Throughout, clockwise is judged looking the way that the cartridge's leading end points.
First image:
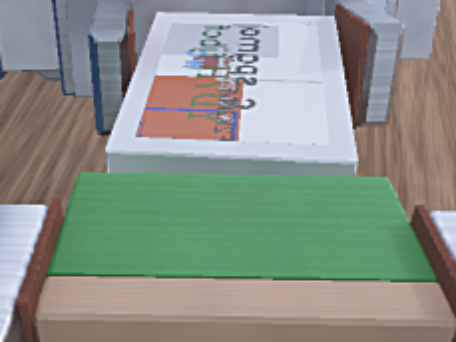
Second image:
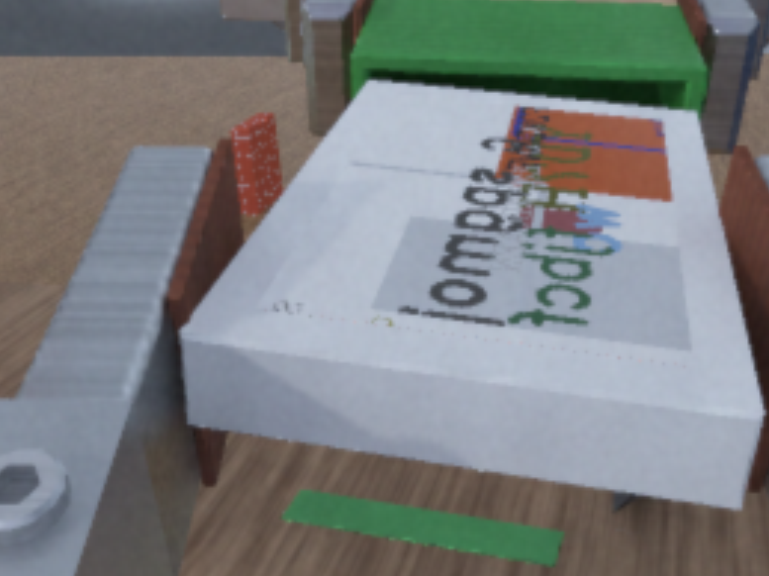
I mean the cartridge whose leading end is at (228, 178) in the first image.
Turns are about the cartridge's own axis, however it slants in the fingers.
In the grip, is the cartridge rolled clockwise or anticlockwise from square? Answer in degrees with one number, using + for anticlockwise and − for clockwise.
-1.3
